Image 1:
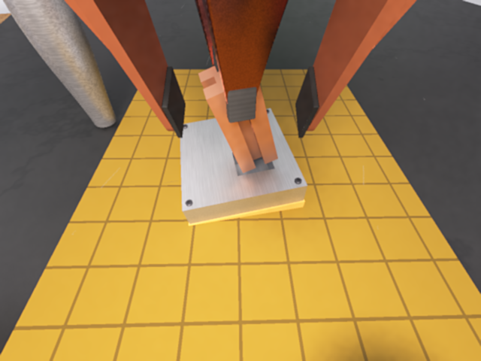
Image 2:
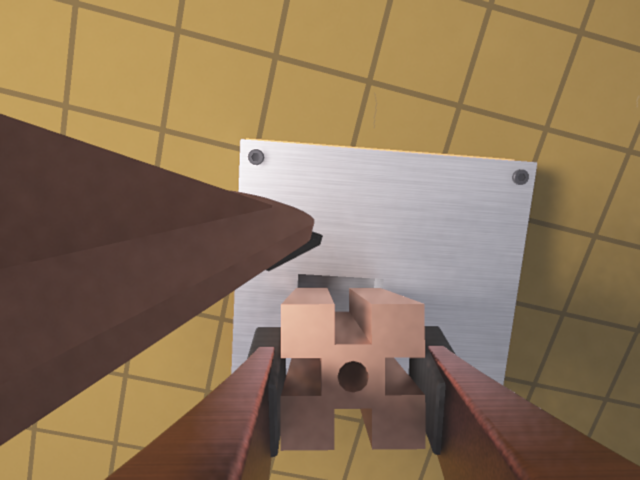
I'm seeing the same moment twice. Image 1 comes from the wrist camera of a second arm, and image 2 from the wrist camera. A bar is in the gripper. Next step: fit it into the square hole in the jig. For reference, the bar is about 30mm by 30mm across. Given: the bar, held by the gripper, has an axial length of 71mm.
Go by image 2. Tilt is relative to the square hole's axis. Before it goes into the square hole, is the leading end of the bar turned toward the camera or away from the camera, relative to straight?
away
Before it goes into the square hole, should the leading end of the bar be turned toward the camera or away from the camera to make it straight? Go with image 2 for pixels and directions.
toward
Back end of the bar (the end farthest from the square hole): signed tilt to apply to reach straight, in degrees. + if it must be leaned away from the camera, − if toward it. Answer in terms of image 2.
13°
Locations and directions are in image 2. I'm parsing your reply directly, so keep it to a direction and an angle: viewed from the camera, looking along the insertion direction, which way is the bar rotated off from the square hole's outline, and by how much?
counterclockwise 4°
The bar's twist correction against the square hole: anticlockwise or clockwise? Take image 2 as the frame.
The twist correction is clockwise.
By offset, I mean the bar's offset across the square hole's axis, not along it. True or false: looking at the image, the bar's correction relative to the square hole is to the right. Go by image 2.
True
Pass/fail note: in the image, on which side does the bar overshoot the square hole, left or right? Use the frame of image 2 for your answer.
Left
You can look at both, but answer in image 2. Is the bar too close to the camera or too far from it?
Too far
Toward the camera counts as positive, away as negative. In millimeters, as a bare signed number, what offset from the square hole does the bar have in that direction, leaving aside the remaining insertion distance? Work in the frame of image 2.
-2
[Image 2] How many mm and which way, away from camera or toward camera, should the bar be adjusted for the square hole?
2 mm toward the camera.
